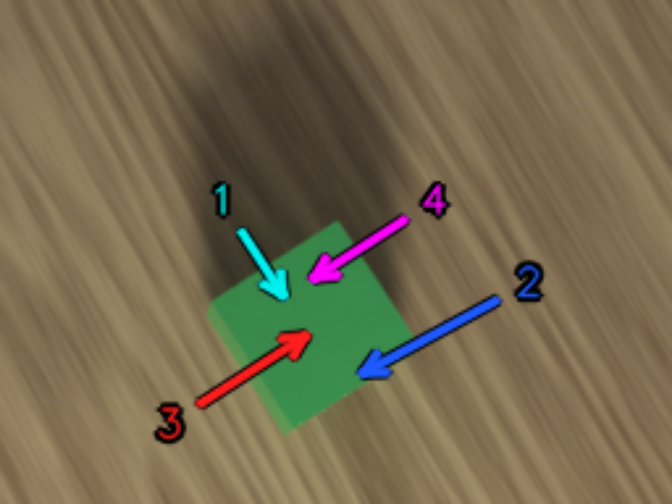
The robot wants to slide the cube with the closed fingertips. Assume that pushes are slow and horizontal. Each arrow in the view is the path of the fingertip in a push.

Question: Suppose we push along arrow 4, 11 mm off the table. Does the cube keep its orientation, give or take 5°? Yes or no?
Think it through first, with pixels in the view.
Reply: The push goes from (404, 219) to (314, 278).
In the view, it goes mostly left.
The center of mass is at (310, 330). Projected to the push's height, it's at (306, 334).
The push's line passes above the center of mass.
Pushing left, above the center of mass, turns it counterclockwise.
Answer: No
